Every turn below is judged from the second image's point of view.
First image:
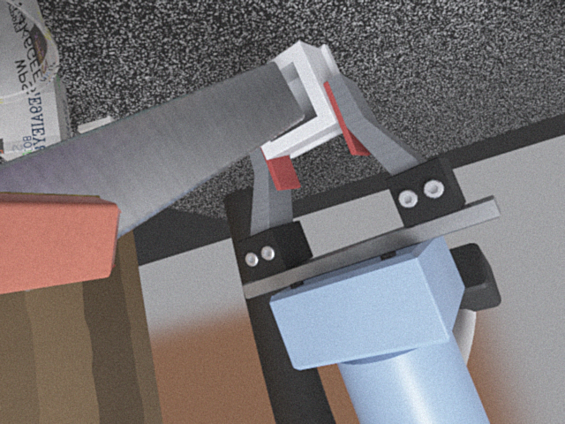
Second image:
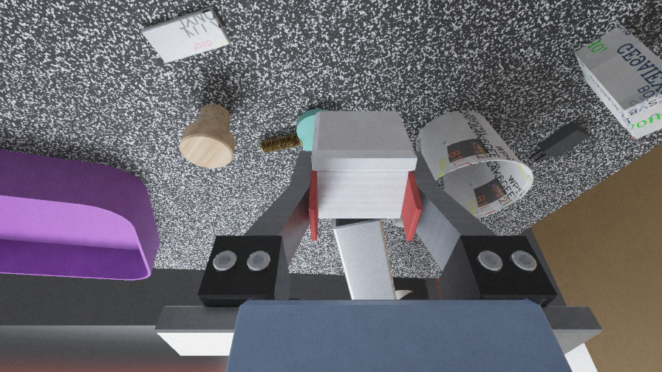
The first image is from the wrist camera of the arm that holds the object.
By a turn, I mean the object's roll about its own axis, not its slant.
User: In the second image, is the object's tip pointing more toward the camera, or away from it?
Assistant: Toward
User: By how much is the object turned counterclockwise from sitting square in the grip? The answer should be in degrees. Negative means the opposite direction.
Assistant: -28
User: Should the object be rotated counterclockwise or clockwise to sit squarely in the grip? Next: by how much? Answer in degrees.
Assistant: Counterclockwise, 28 degrees
